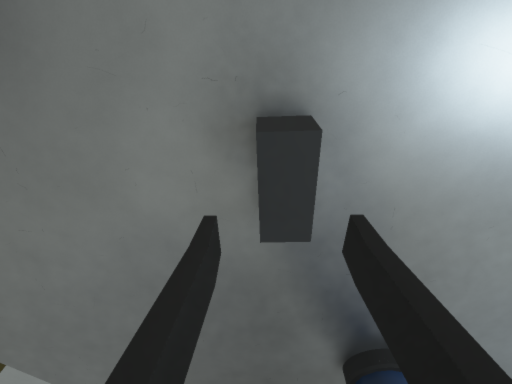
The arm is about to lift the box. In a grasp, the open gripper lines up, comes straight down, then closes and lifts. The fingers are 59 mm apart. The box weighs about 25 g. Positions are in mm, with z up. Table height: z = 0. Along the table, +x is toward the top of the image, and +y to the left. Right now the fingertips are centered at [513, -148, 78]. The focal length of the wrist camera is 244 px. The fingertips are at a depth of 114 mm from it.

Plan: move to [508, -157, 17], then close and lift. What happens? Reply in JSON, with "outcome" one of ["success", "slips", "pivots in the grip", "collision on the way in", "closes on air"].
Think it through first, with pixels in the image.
Open fingertips: [244, 182] and [329, 181]
Their height above the table: 17 mm
Way in: clear.
The fingers overlap it by 17 mm from their tips.
Width at the pads: 35 mm
Once gripped, the pads press on it head-on.
Weight: about 25 g
Center of mass: [284, 181], 1 mm horizontally from the middle of where it's gripped
The pads can hold that.
Answer: {"outcome": "success"}

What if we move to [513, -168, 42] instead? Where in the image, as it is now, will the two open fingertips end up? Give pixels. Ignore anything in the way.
[261, 196] and [361, 195]

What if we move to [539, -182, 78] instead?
[296, 187] and [441, 185]
